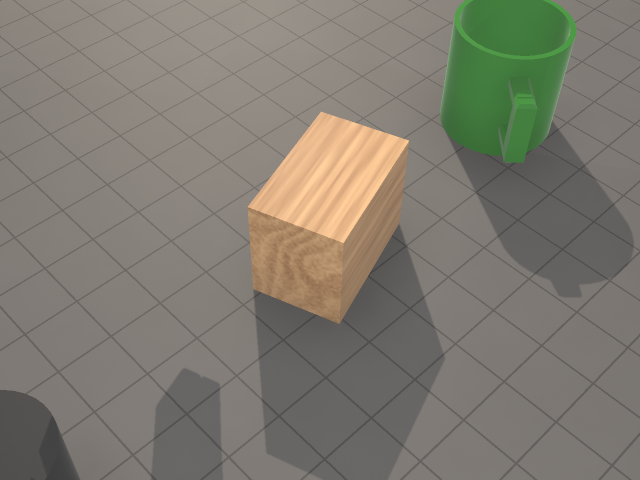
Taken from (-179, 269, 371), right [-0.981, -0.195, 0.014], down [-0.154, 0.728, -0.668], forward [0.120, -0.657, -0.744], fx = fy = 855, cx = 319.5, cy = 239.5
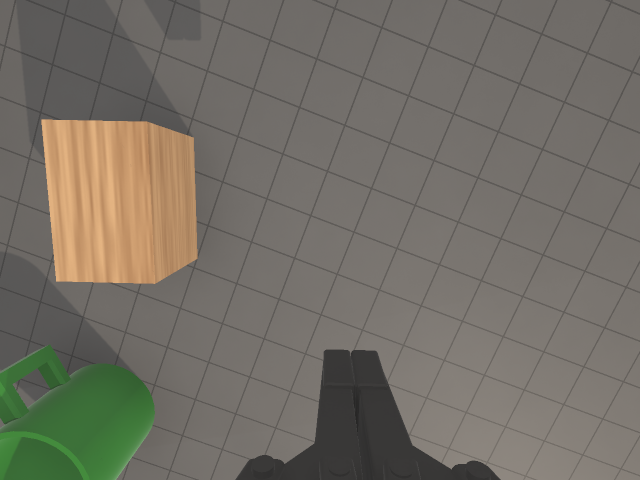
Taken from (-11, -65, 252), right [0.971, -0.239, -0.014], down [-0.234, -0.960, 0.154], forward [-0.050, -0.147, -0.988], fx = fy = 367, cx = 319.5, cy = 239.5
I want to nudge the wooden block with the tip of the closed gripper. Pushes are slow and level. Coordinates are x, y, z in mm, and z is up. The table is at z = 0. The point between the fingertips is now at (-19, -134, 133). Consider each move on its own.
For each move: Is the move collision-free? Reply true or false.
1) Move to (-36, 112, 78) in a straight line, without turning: true
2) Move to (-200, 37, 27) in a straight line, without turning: false
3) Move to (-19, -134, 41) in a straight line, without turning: true
